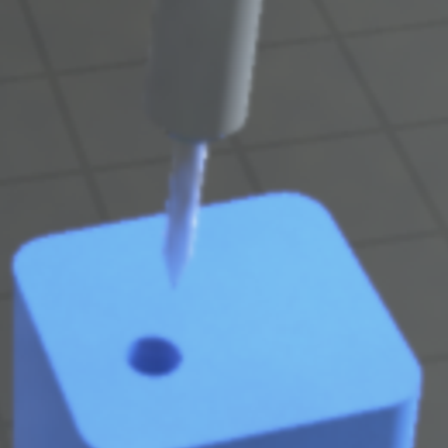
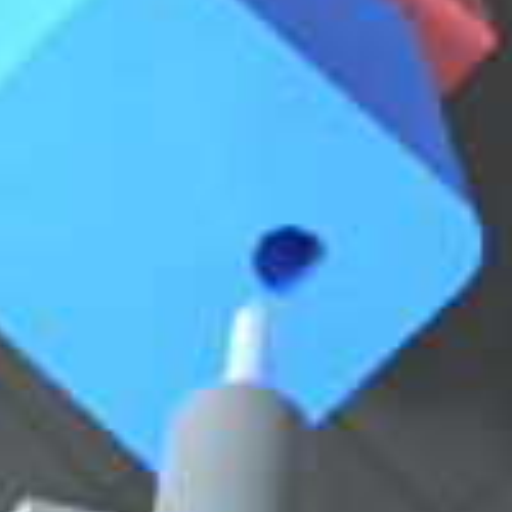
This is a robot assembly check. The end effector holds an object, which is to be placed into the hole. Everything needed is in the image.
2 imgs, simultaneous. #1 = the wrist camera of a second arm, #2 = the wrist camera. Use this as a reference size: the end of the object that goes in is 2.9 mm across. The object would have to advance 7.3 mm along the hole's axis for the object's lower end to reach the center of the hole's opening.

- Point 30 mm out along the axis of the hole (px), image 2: [322, 475]
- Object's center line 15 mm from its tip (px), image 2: [248, 401]

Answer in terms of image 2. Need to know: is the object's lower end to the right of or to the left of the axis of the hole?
Left
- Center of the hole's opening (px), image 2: [290, 261]

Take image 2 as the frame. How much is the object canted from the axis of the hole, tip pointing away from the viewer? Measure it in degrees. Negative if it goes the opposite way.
+1

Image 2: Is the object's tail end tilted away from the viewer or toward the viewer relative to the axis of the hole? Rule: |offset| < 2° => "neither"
neither
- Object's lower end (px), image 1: [172, 287]

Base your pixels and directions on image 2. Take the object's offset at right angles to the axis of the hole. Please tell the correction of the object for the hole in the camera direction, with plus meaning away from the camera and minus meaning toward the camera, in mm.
+0.8 mm

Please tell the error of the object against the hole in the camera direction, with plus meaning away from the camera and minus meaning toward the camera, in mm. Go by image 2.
-0.8 mm
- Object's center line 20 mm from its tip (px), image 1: [192, 122]
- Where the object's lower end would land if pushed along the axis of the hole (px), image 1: [170, 341]

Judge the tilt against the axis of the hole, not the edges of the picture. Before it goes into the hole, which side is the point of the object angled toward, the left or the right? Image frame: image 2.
It's angled toward the right.

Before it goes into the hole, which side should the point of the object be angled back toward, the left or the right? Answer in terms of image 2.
It should be angled back toward the left.
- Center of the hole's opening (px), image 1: [153, 356]
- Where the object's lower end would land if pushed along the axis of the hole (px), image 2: [253, 255]
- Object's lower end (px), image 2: [258, 300]

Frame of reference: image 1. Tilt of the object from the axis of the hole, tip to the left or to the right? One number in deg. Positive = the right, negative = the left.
-3

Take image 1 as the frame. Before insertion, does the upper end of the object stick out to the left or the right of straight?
right
